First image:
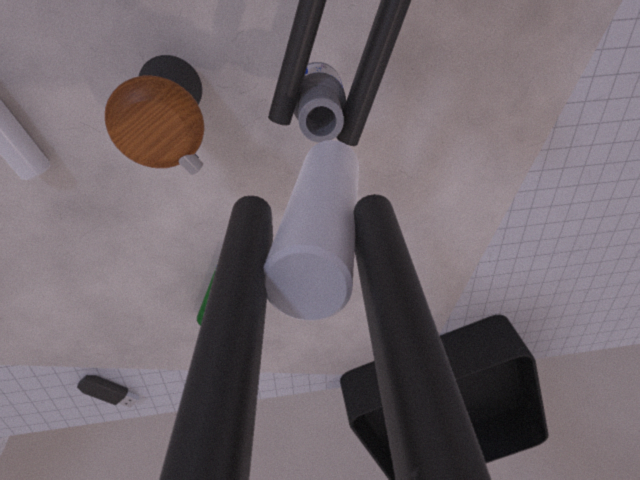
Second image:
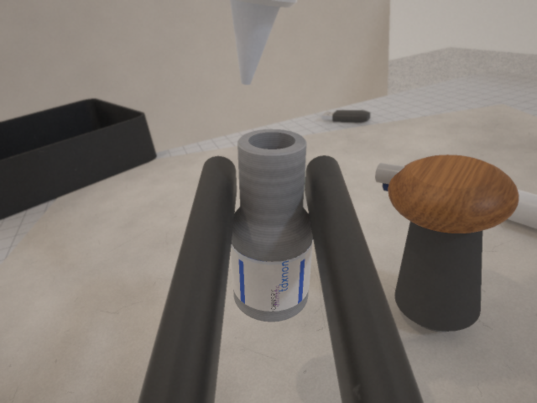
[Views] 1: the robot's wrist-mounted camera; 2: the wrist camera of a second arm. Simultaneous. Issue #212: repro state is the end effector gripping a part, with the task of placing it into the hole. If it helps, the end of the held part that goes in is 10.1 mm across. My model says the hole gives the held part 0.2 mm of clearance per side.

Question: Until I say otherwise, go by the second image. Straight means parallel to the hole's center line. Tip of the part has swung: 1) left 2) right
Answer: 1
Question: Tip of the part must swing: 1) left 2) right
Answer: 2
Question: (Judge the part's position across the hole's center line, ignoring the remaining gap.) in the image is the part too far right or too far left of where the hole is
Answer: too far left
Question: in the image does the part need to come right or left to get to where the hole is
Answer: right
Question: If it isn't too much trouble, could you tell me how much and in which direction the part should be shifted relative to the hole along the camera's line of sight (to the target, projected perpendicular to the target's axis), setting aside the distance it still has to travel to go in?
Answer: 4.1 mm toward the camera
